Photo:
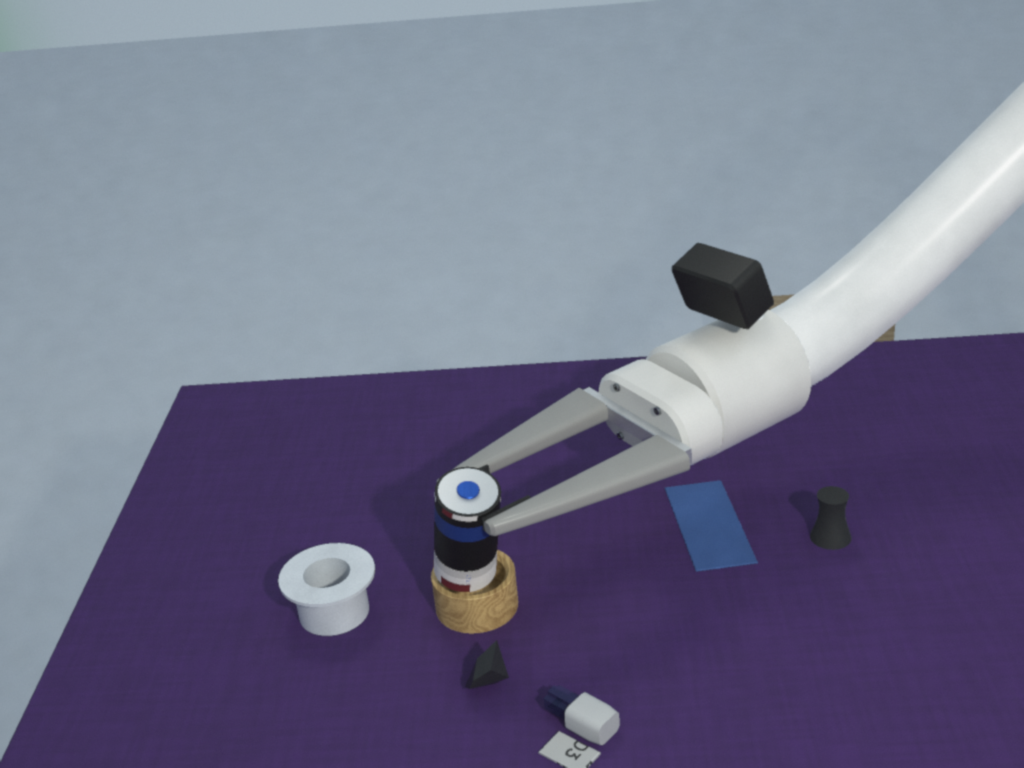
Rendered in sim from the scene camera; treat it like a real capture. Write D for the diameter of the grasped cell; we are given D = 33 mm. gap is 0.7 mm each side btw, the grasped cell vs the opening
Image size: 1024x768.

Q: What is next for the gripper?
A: Swing the grasped cell's tail end 6° left and 15° away from the camera, pivoting on its tip. Move the grasped cell 0.4 cm right and 0.2 cm away from the camera. Then slide it straight in.
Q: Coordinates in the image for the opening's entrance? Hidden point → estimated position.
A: (472, 571)
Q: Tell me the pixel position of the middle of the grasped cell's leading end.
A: (464, 567)
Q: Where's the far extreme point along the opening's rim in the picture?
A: (470, 552)
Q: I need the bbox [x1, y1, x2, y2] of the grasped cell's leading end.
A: [433, 543, 495, 592]
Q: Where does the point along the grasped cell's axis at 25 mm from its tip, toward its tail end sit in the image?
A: (466, 537)
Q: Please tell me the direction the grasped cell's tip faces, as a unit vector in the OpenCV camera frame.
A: [-0.05, 0.72, 0.69]
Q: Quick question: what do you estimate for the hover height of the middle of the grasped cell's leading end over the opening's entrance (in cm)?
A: 0.6
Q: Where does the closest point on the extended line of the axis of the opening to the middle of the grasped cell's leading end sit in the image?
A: (471, 563)
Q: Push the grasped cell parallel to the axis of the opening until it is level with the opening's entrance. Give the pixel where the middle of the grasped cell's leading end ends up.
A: (466, 575)
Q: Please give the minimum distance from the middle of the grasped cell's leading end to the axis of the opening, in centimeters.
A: 0.5
